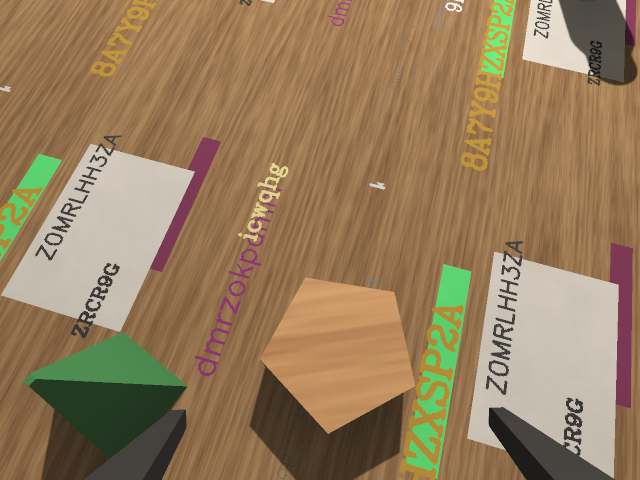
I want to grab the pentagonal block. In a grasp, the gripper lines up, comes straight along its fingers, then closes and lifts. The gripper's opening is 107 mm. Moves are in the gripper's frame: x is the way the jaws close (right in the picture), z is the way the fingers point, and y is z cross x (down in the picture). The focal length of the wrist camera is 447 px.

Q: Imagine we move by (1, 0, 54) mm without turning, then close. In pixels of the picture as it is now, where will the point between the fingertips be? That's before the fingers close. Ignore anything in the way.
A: (333, 358)

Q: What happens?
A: It's held firmly, and lifts cleanly.

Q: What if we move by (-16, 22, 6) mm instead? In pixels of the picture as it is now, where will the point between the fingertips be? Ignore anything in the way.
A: (293, 464)

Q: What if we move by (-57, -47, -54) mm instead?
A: (96, 343)
